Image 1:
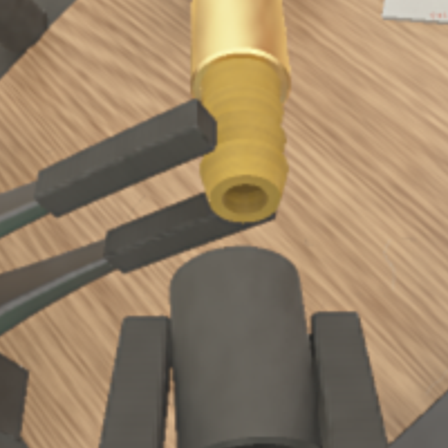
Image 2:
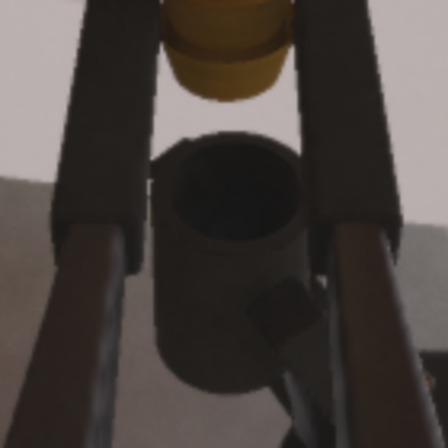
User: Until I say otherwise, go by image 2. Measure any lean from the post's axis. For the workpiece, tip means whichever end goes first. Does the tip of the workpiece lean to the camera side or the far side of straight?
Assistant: It leans to the camera side, by 3°.

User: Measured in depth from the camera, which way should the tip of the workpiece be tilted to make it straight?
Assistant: Away from the camera

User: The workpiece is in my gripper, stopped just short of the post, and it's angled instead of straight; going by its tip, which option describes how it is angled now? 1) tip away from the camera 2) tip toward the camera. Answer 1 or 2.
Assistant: 2

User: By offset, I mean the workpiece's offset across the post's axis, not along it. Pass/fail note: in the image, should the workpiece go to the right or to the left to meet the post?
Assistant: To the left

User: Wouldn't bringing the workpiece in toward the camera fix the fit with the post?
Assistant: No

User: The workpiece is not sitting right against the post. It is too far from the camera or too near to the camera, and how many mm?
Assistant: Too near to the camera, by 1.8 mm.
